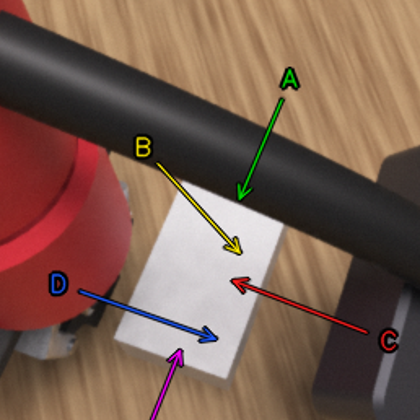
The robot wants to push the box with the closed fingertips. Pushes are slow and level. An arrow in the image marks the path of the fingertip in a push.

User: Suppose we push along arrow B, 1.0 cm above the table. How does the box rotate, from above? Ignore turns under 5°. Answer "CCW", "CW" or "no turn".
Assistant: CW
